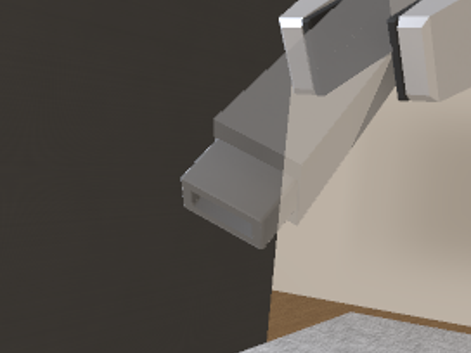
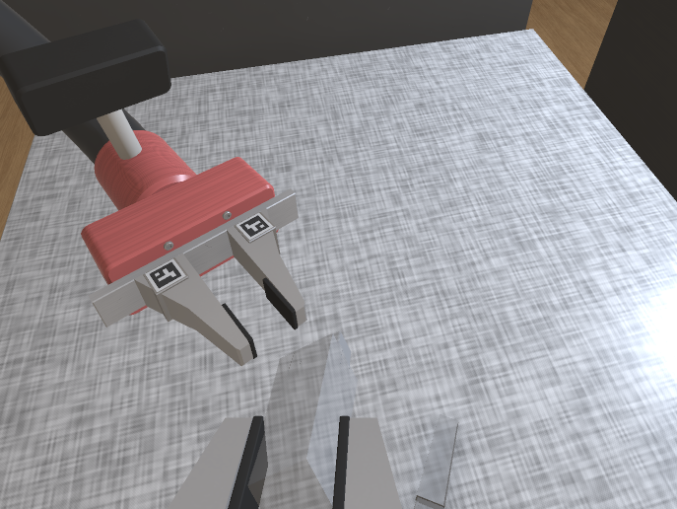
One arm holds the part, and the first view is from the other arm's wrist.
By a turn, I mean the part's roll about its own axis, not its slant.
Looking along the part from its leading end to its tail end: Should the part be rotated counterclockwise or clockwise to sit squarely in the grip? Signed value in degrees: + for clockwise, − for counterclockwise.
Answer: -26

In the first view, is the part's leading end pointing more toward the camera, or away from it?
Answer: toward

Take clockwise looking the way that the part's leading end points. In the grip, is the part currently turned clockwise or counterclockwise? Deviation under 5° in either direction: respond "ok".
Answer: counterclockwise
